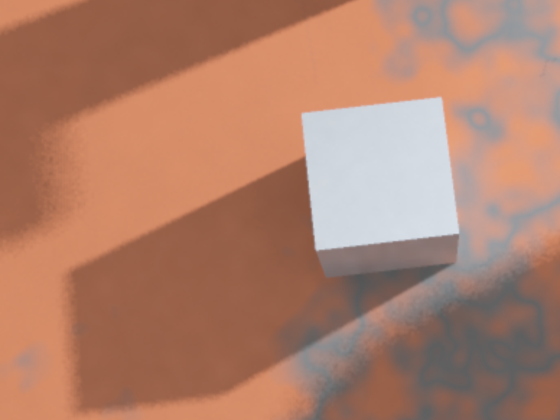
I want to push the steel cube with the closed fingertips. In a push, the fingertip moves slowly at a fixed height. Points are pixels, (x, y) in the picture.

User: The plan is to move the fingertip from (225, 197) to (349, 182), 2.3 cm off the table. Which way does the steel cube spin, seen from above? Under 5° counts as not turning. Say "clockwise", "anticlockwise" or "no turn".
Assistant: no turn
